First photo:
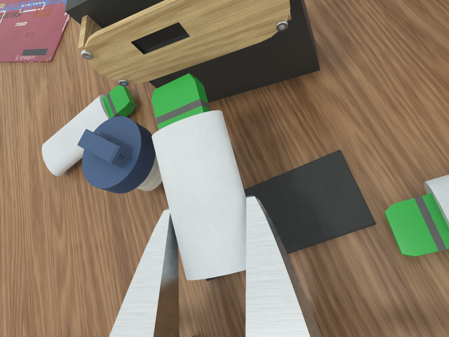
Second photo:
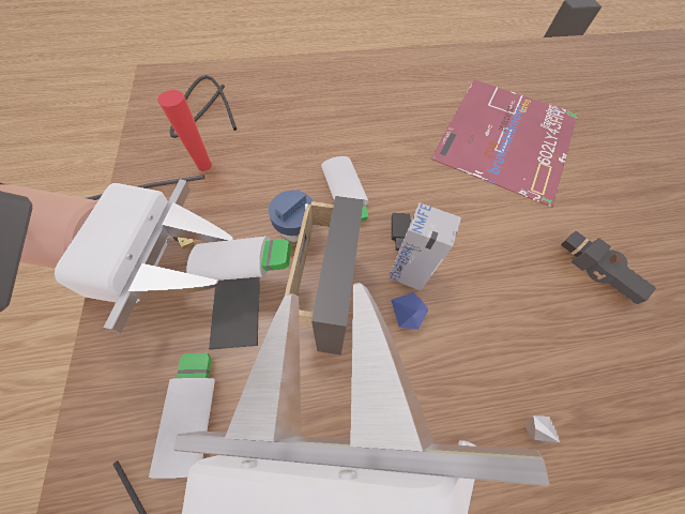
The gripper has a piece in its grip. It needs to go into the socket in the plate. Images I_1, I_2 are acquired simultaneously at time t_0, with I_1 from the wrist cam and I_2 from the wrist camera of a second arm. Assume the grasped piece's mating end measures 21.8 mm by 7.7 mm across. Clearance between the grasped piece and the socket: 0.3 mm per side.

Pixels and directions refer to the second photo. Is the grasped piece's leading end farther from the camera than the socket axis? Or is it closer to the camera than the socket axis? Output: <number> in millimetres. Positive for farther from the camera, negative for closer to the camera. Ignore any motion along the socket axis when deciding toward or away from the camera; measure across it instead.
15.0

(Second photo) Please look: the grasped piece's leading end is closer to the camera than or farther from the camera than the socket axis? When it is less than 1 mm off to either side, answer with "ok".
Farther

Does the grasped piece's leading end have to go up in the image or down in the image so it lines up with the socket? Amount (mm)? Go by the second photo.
Up, 4.2 mm

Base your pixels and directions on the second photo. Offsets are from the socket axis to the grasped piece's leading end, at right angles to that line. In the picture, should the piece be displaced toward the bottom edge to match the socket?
No

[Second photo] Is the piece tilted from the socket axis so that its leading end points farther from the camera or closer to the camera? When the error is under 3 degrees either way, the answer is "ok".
Closer

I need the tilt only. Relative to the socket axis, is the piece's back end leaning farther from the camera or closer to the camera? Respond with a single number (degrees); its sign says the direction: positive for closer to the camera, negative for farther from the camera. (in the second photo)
-11.1

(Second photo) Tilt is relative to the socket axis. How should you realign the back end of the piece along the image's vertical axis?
Tilt it up
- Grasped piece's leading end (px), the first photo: (175, 83)
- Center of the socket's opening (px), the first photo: (160, 39)
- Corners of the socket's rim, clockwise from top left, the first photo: (130, 42), (178, 21), (190, 36), (143, 54)
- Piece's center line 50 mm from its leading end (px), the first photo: (204, 197)
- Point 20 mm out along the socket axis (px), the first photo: (158, 82)
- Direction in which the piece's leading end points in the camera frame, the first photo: [-0.26, -0.96, 0.13]
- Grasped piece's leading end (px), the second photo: (288, 253)
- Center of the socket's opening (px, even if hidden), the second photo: (299, 248)
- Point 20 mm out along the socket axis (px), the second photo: (271, 244)
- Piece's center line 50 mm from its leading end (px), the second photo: (228, 259)
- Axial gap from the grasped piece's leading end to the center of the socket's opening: 10.1 mm
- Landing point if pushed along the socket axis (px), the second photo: (302, 255)
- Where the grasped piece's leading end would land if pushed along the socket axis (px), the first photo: (175, 64)
